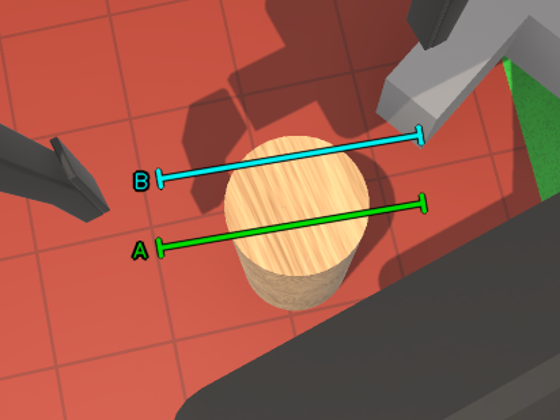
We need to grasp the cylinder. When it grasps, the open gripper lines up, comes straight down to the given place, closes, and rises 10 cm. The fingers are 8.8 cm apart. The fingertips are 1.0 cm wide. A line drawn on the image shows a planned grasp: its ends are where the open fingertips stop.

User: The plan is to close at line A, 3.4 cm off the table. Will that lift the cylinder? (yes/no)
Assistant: yes
